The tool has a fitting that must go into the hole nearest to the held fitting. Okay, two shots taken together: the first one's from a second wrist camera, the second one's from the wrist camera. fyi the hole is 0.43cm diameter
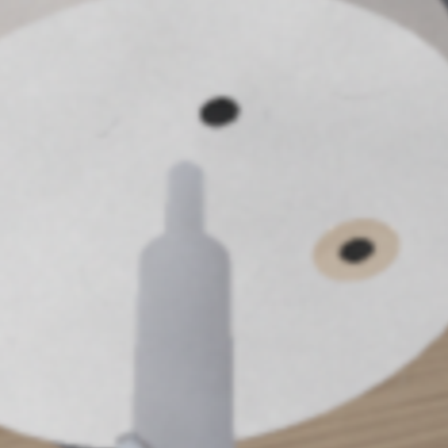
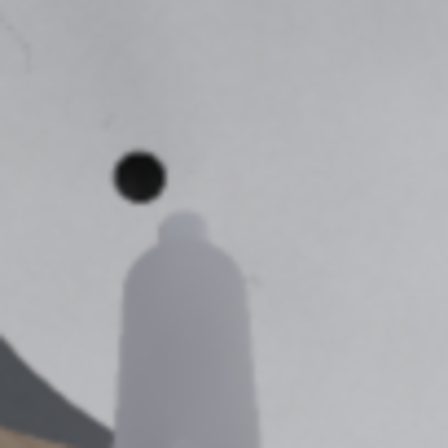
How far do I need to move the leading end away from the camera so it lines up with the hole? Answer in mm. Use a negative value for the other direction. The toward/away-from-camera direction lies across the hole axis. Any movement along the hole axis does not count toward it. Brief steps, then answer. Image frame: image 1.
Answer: Image 1: leading end at (185, 175), hole at (219, 112)
Image 2: leading end at (183, 232), hole at (139, 177)
Let g be the gap along the axis, d the offset away from image 1's camera, and s the offset to the right in image 1
s ≈ -4.4 mm
In image 1 it looks 5.4 mm out along the axis: 0.68 g + 0.73 d + 0.01 s = 5.4
In image 2 it looks 3.0 mm out along the axis: 0.21 g - 0.87 d - 0.45 s = 3.0
Solving: g = 7.4 mm, d = 0.6 mm
Answer: -0.6
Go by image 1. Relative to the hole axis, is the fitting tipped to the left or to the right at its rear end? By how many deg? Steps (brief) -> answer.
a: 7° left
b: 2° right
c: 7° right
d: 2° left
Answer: Leading end at (185, 175)
30 mm back along its center line: (183, 414)
If it were straight, that would be at (228, 423)
The difference has a component of 42.2 px to the left
At about 11.86 px/mm, that's 42.2 / 11.86 = 3.6 mm
Its rear end leans asin(3.6 / 30) = 7° that way, so its leading end points to the right
Answer: a
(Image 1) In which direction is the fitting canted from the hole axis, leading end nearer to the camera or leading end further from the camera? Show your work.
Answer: Leading end at (185, 175)
30 mm back along its center line: (183, 414)
If it were straight, that would be at (228, 423)
The difference has a component of 14.8 px nearer to the camera
At about 7.6 px/mm, that's 14.8 / 7.6 = 1.9 mm
Its rear end leans asin(1.9 / 30) = 4° that way, so its leading end points further from the camera
Answer: further
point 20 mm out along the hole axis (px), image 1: (248, 258)
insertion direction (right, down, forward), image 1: [-0.12, -0.58, 0.81]
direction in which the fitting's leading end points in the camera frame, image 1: [0.01, -0.54, 0.84]
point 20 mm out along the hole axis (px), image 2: (122, 238)
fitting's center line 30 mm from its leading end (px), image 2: (186, 410)
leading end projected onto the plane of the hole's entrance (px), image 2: (187, 210)
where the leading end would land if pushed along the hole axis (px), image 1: (176, 124)
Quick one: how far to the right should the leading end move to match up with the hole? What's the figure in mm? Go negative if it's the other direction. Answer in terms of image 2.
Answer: -3.6
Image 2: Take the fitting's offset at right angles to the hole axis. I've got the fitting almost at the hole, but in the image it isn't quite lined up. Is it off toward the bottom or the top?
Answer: bottom
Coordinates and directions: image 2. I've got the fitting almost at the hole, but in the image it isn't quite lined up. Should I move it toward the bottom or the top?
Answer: top
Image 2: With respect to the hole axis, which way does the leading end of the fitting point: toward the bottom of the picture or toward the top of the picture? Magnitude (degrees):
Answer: up, 7°
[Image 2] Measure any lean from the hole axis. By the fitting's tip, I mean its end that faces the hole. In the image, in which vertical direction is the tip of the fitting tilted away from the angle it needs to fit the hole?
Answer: Up
